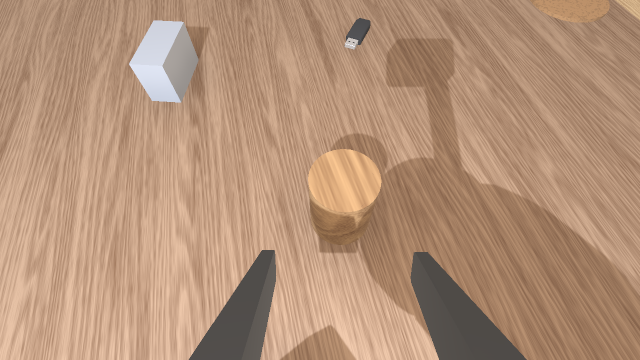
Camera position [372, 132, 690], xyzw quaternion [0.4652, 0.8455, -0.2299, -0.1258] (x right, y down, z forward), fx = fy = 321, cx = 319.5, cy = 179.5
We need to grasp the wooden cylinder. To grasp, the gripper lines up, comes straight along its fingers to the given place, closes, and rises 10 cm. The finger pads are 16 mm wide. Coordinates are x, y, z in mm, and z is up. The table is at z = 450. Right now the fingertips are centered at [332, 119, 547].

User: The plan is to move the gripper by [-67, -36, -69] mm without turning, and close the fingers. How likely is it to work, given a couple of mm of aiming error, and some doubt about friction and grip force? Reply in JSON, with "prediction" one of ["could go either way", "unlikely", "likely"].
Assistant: {"prediction": "likely"}

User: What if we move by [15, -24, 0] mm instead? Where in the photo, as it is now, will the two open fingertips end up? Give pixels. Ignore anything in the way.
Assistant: [211, 263] and [347, 264]

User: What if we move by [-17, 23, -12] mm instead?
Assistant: [338, 266] and [465, 267]

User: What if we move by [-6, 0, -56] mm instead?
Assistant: [292, 280] and [393, 282]

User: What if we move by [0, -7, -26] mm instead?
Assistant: [270, 270] and [387, 271]

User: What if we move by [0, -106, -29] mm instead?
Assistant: [142, 185] and [241, 186]

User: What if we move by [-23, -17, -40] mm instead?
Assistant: [282, 235] and [384, 236]

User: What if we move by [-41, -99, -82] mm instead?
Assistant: [219, 183] and [294, 184]

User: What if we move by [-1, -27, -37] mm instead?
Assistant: [247, 255] and [353, 256]
